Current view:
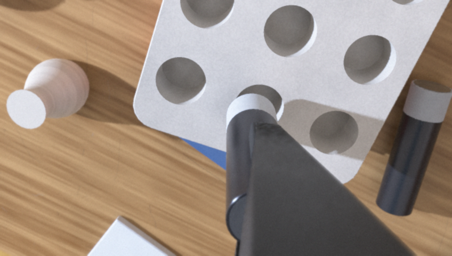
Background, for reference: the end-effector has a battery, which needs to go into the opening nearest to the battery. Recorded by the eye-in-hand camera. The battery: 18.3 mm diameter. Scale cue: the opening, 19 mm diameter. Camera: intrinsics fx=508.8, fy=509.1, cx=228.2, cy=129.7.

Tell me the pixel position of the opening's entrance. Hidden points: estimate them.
(258, 107)

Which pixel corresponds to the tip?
(251, 116)

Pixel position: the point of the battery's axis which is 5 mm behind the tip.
(251, 121)

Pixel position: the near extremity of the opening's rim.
(257, 84)

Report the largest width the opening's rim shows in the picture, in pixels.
50

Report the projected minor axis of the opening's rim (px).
45

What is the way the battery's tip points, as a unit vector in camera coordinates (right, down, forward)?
[0.00, -0.43, 0.90]

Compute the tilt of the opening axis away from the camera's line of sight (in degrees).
23

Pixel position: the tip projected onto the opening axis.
(259, 115)

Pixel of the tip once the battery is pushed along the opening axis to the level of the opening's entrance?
(250, 108)

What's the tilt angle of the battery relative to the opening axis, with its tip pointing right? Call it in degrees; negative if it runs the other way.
-1
